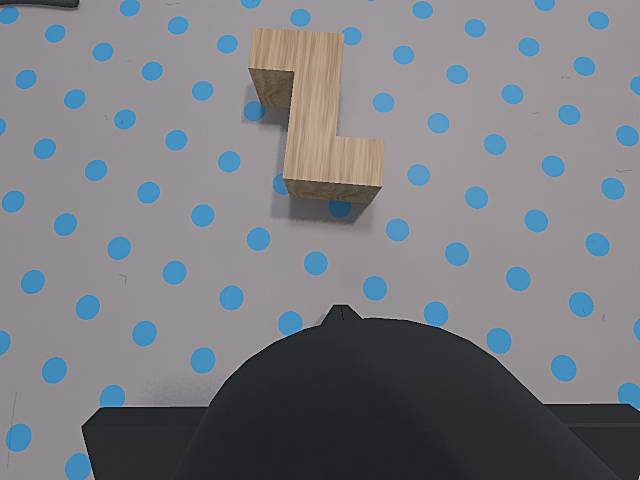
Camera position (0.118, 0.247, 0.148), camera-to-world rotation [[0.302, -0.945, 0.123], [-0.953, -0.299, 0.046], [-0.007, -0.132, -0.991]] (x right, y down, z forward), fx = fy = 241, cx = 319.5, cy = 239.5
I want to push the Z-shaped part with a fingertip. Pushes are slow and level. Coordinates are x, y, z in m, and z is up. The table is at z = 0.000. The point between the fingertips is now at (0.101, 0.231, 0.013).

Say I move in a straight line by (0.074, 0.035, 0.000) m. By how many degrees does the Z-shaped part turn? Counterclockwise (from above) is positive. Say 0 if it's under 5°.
0

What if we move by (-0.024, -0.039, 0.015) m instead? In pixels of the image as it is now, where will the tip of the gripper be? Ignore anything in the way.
(408, 392)

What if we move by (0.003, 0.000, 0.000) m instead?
(342, 305)
